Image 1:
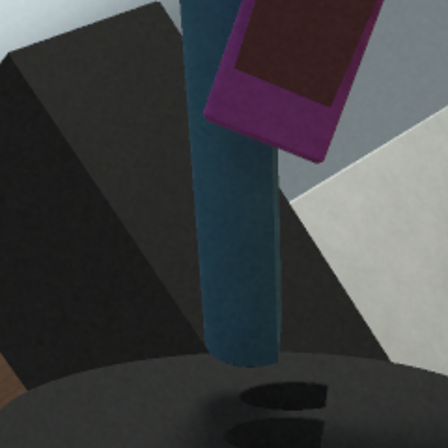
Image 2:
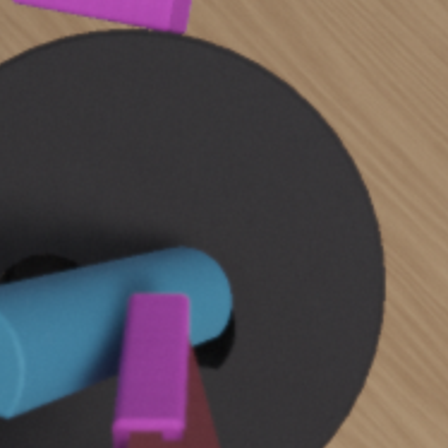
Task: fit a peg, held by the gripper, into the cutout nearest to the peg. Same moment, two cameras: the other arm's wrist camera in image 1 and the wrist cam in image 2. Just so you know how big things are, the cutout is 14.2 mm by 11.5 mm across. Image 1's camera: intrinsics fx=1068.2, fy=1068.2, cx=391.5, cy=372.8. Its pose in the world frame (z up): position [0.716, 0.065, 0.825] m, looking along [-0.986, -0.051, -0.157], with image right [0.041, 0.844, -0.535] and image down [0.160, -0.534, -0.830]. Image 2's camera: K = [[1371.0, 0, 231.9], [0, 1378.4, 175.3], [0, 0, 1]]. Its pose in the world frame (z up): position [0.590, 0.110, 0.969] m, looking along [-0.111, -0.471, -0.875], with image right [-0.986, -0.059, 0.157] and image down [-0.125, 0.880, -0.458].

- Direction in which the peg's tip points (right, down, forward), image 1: [-0.04, 0.80, 0.60]
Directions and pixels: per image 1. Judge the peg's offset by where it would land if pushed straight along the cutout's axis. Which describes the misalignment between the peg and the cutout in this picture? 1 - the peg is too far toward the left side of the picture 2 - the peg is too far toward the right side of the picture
1
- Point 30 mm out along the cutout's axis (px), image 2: (170, 386)
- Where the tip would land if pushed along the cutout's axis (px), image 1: (253, 394)
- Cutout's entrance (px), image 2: (179, 329)
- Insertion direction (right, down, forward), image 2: [-0.01, -0.09, 1.00]
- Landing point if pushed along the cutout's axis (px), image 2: (185, 287)
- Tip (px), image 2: (184, 298)
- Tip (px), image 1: (252, 340)
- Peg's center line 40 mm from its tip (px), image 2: (13, 350)
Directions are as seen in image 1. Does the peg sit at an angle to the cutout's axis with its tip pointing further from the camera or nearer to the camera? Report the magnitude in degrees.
Further, 22°
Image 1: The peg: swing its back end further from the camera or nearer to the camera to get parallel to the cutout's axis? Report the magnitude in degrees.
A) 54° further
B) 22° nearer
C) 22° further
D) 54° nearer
C
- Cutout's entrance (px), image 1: (293, 395)
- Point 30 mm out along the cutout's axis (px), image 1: (293, 166)
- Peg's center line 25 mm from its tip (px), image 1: (245, 166)
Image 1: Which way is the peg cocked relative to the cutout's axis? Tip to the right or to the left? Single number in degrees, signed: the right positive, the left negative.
1
